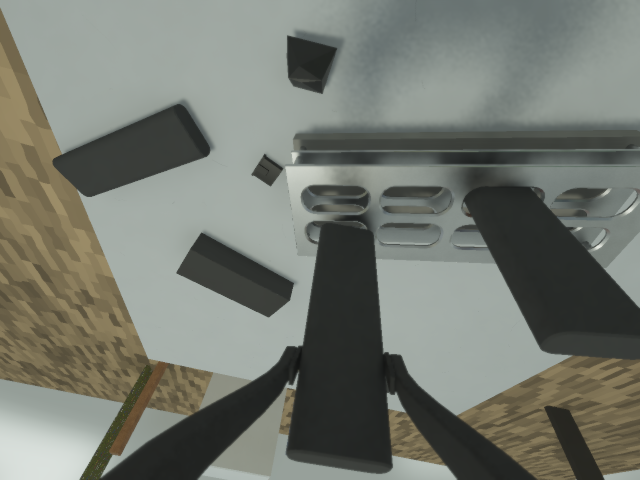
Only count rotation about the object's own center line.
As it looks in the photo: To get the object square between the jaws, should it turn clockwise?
no
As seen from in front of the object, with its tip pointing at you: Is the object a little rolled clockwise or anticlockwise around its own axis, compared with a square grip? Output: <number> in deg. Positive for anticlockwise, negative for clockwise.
12
